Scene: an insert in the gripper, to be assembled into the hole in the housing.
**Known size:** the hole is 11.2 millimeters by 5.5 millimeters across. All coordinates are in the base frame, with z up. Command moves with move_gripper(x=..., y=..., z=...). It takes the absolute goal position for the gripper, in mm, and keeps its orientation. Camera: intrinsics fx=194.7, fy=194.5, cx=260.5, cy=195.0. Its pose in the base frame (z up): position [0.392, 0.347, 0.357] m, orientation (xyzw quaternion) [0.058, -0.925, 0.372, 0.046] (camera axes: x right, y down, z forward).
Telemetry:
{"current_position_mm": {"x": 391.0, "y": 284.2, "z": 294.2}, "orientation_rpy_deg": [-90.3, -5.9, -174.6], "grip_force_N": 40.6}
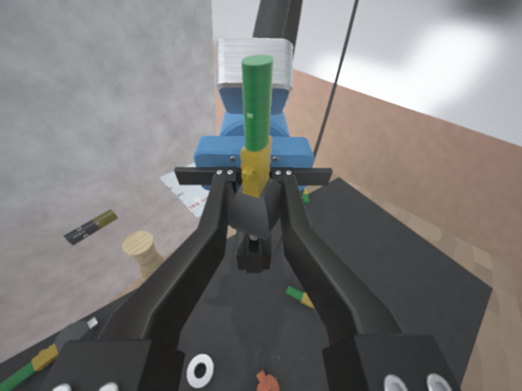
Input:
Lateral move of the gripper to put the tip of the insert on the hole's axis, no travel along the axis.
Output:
move_gripper(x=391.7, y=288.3, z=294.1)
